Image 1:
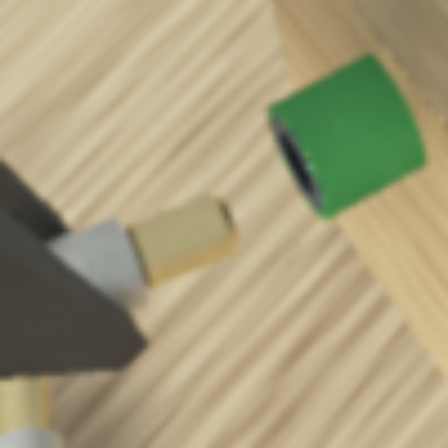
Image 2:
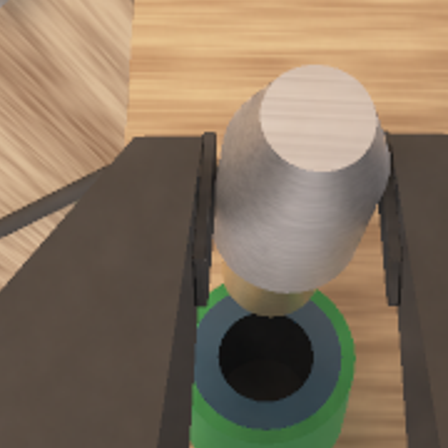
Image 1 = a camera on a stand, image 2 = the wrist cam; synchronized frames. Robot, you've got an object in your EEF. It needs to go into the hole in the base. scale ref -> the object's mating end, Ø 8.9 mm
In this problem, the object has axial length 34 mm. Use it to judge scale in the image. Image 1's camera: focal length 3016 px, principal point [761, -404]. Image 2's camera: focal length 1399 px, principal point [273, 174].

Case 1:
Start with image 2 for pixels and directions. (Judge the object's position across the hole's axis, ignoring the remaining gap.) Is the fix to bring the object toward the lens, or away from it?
Toward the lens, 4.1 mm.

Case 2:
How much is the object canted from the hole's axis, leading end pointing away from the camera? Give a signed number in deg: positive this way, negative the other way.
4

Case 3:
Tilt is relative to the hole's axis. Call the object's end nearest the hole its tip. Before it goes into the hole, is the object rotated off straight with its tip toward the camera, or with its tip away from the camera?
It's rotated with its tip away from the camera.

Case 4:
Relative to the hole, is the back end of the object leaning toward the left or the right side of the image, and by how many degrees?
Toward the right side, 5 degrees
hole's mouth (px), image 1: [296, 163]
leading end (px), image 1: [229, 220]
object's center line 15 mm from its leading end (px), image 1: [122, 264]
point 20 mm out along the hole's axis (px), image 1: [161, 236]
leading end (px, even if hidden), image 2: [269, 274]
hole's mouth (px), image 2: [265, 356]
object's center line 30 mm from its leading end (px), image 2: [310, 142]
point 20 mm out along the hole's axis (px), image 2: [270, 276]
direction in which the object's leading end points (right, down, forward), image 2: [-0.10, 0.38, 0.92]
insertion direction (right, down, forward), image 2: [-0.02, 0.45, 0.89]
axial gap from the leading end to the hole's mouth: 10.7 mm
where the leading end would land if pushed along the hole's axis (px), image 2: [267, 316]
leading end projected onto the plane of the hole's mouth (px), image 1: [301, 181]

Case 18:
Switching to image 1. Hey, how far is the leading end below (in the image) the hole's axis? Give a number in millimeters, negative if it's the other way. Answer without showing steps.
2.4

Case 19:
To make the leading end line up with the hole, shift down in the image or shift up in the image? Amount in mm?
up, 2.4 mm
